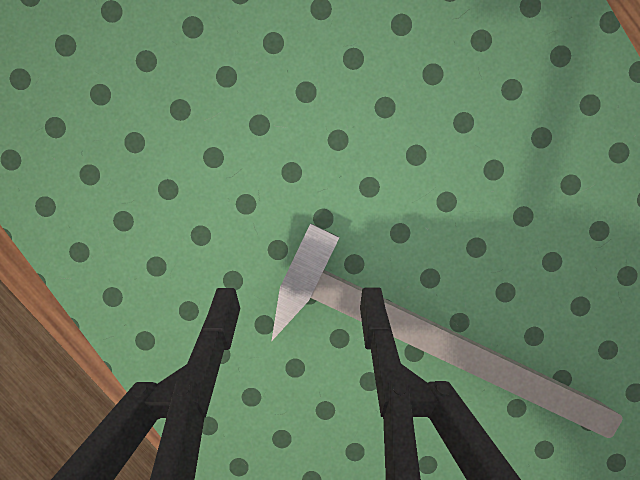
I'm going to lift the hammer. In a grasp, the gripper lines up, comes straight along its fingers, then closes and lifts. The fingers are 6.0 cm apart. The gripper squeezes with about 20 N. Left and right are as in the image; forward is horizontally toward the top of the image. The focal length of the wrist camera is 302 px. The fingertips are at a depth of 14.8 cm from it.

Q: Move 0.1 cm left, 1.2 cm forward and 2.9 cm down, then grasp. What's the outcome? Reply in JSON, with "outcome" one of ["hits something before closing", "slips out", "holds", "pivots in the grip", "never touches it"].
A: {"outcome": "never touches it"}

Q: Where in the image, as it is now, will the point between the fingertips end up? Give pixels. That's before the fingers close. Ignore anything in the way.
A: (301, 265)

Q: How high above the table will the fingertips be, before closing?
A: 3.4 cm

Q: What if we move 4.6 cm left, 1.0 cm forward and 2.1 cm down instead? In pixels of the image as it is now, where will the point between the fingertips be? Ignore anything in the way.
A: (220, 271)
